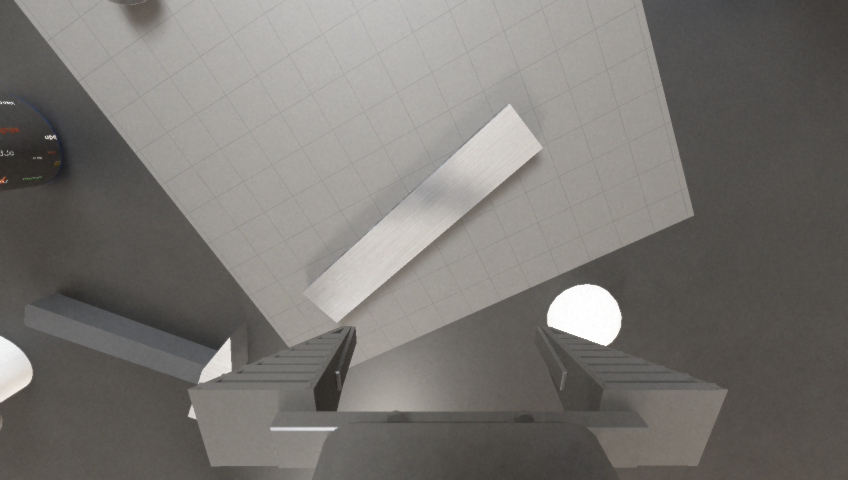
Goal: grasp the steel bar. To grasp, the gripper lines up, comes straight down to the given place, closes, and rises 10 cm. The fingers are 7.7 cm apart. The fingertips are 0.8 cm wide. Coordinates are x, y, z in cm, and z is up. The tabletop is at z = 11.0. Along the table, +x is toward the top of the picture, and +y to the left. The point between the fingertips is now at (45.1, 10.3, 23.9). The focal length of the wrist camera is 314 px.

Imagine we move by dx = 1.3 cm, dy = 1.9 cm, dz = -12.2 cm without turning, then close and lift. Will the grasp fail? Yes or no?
Yes

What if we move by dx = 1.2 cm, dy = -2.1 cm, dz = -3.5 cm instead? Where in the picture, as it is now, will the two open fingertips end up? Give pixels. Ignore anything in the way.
(408, 274) and (555, 274)

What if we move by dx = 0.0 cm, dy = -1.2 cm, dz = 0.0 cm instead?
(383, 334) and (562, 334)

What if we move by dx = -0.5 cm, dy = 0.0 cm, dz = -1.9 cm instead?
(364, 319) and (520, 319)

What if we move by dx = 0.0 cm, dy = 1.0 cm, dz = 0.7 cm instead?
(327, 344) and (515, 344)
